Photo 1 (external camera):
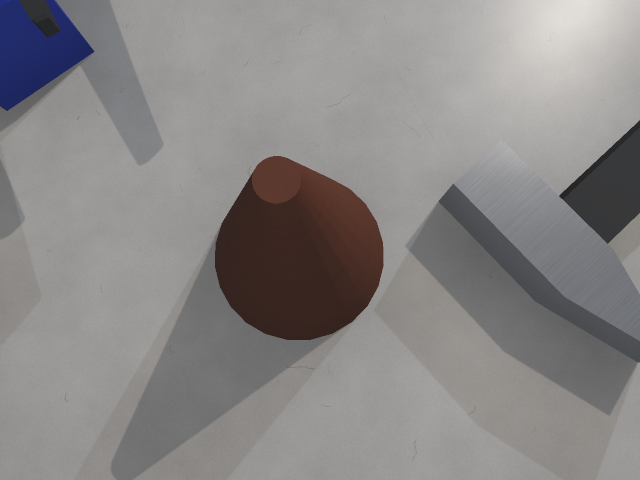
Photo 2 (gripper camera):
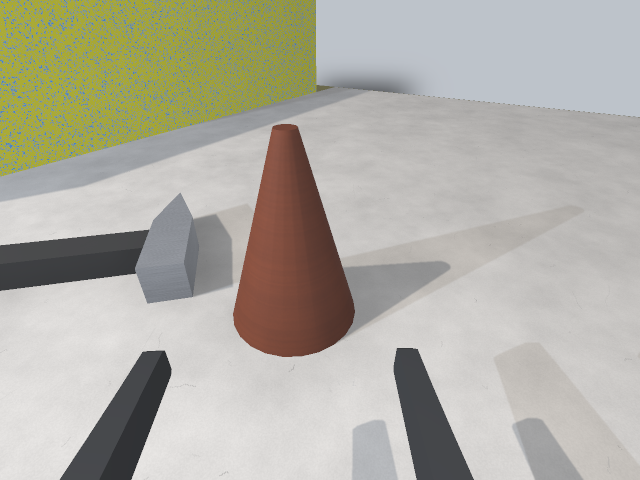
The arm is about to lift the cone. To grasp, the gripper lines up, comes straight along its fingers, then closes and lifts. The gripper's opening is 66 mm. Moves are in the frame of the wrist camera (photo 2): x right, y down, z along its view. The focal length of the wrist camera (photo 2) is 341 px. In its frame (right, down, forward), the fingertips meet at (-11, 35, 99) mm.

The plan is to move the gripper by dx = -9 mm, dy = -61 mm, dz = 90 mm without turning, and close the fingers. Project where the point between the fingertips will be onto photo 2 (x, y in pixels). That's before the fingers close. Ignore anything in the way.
(283, 193)

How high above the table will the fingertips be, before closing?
79 mm

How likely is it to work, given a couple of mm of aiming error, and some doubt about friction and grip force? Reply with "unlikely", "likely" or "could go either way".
likely

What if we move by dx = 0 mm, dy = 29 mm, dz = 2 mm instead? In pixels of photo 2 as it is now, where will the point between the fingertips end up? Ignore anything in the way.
(282, 452)

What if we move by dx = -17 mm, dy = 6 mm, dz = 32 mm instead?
(247, 346)

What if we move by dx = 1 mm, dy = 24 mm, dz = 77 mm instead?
(300, 353)

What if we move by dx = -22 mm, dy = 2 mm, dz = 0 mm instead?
(206, 367)

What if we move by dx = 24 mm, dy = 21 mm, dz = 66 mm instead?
(345, 354)

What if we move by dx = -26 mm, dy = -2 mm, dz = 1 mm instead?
(193, 350)

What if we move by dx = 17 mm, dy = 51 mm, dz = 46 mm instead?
(333, 440)

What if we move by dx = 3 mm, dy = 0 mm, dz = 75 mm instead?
(303, 307)
